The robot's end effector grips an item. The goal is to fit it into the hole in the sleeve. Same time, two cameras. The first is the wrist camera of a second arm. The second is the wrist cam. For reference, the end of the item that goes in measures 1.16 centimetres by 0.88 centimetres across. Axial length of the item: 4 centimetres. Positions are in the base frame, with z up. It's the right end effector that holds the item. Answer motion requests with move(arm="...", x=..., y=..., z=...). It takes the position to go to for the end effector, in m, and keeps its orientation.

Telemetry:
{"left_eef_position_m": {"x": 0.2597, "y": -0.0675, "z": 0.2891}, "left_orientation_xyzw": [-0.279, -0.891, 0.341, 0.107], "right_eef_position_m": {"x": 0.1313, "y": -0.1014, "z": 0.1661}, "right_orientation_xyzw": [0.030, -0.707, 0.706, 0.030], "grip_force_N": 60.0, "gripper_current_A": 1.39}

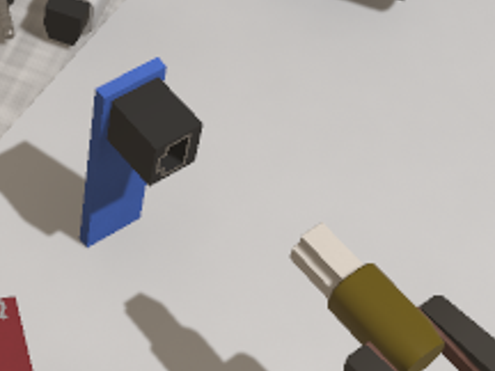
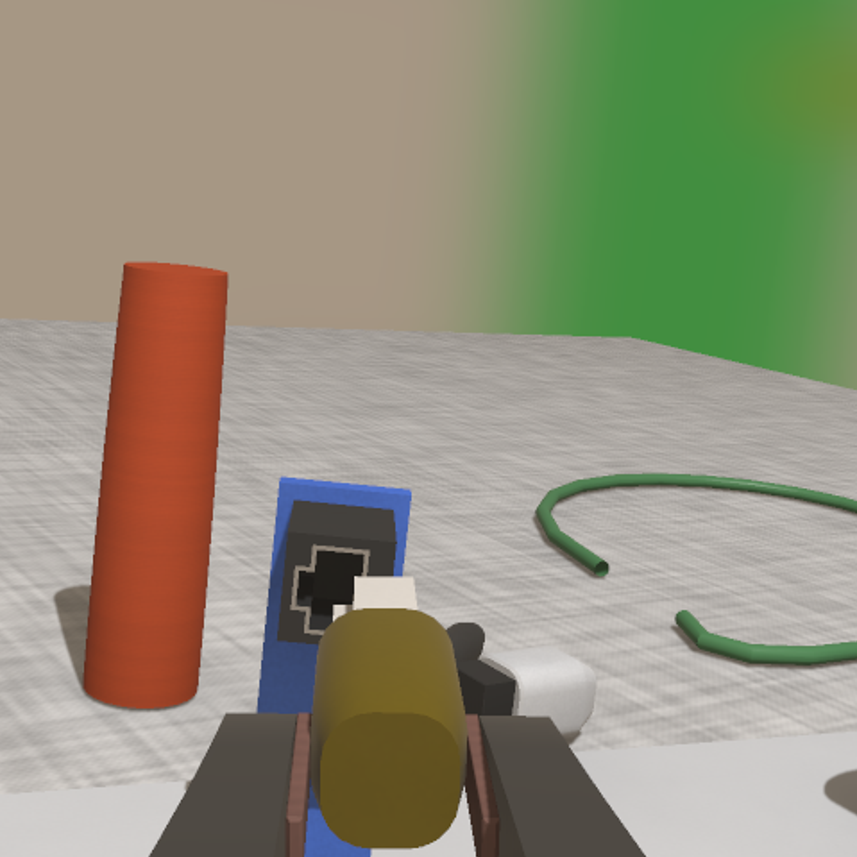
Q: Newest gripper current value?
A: 1.39 A

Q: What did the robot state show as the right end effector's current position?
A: {"x": 0.1313, "y": -0.1014, "z": 0.1661}

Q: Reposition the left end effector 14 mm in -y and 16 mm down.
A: move(arm="left", x=0.2597, y=-0.0815, z=0.2731)
